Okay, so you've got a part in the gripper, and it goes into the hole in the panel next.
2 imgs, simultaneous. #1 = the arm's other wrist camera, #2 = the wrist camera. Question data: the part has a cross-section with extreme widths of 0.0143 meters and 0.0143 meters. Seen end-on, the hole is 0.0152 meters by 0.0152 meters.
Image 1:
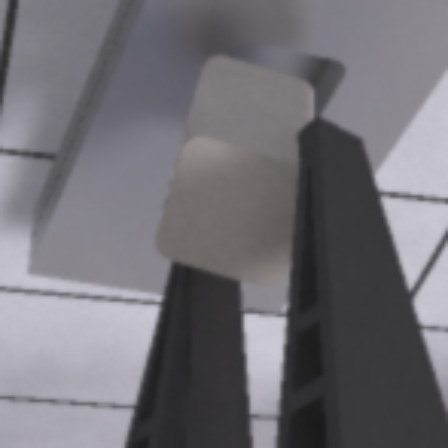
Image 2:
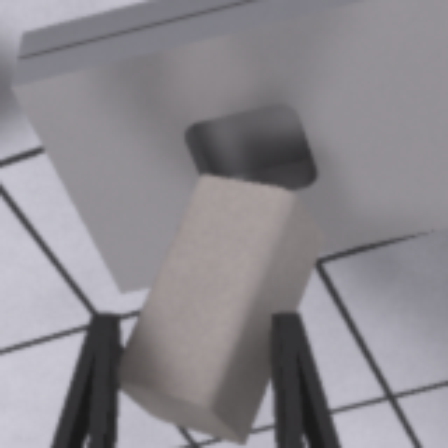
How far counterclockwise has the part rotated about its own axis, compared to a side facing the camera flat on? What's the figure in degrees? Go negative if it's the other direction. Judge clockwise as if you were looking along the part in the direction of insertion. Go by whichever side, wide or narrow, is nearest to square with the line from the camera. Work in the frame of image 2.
30.8

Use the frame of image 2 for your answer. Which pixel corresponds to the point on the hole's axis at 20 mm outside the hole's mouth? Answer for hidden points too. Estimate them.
(255, 269)

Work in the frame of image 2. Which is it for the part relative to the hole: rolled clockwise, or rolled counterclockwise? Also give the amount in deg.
3.0 deg counterclockwise

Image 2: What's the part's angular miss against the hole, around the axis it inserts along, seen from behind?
3.0 degrees counterclockwise

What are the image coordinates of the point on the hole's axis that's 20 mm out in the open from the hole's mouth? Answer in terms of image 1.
(283, 218)

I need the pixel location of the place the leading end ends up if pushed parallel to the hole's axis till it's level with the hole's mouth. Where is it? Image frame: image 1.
(245, 83)

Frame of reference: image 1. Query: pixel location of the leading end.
(246, 119)

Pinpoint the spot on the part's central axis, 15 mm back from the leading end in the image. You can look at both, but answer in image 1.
(240, 164)

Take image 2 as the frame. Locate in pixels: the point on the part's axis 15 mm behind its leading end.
(219, 312)

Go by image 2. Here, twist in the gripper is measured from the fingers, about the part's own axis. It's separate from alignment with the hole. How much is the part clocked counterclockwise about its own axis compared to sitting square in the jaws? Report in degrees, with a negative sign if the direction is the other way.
25.3

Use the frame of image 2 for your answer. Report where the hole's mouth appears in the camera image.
(251, 156)

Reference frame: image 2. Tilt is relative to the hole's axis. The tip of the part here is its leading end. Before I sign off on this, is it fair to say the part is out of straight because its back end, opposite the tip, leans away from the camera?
Yes

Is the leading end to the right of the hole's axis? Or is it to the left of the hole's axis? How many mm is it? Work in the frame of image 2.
1.1 mm right

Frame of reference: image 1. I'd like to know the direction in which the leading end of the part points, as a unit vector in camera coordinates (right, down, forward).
[0.03, -0.24, 0.97]

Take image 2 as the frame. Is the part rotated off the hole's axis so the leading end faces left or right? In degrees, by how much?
22.7 deg right

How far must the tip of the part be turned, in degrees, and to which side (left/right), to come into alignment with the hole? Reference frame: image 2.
22.7 degrees, left

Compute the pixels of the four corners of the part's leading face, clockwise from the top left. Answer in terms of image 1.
(208, 50), (318, 84), (284, 186), (176, 154)

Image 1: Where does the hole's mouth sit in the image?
(275, 89)

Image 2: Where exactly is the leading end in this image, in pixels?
(262, 208)

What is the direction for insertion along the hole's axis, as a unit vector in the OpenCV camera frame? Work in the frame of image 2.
[0.01, -0.66, 0.75]

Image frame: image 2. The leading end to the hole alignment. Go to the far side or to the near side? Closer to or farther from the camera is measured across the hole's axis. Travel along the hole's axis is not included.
Near side

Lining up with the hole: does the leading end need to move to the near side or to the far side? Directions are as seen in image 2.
Near side

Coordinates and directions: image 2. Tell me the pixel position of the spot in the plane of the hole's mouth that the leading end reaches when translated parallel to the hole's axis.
(261, 177)

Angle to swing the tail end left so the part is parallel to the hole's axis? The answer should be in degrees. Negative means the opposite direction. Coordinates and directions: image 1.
-3.0

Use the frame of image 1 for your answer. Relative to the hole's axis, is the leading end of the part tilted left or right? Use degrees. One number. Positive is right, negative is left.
3.0
